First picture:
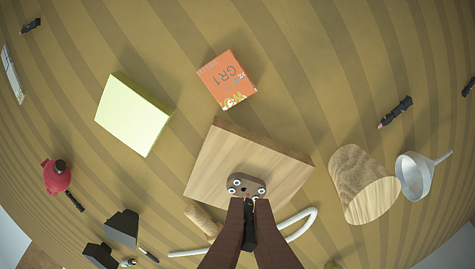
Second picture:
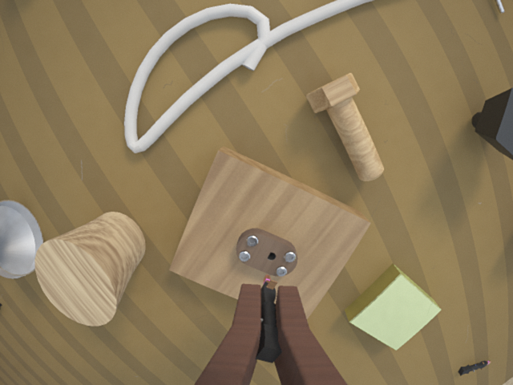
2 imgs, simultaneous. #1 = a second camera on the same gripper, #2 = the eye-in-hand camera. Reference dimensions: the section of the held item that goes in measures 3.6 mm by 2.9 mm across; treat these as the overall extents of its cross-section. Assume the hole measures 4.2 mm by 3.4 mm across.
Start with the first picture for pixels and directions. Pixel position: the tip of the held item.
(247, 194)
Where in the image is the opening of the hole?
(243, 189)
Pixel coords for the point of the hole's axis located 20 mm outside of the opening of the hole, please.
(244, 210)
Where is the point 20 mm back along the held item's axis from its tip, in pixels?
(248, 215)
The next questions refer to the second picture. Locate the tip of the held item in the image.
(266, 277)
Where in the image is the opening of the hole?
(271, 256)
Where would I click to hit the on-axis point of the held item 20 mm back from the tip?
(267, 308)
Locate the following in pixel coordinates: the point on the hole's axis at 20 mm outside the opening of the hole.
(272, 279)
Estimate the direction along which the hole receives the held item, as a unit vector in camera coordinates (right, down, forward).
[0.02, -0.27, 0.96]
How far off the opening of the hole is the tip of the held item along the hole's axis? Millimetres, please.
11 mm
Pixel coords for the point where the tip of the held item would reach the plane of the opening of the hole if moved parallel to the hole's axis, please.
(266, 265)
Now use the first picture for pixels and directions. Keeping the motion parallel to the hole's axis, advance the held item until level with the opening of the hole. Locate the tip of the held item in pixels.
(247, 184)
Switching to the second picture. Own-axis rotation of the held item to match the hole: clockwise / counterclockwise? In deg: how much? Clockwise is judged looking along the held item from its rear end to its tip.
Hard to tell from this view: somewhere between 17° clockwise and 18° counterclockwise. A closer look or another angle would help.
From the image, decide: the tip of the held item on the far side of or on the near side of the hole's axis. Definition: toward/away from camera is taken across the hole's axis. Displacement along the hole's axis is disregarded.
far side
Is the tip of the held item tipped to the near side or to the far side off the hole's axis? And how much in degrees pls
6° to the near side
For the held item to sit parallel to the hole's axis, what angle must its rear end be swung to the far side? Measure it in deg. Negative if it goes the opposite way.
-6
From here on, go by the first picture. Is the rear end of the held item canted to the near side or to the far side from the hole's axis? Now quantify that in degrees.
6° to the near side
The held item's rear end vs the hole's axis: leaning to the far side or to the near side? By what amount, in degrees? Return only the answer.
6° to the near side
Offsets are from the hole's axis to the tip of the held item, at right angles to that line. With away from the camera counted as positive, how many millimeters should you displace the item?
5 mm
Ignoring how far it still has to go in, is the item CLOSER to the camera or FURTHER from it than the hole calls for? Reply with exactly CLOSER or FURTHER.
CLOSER
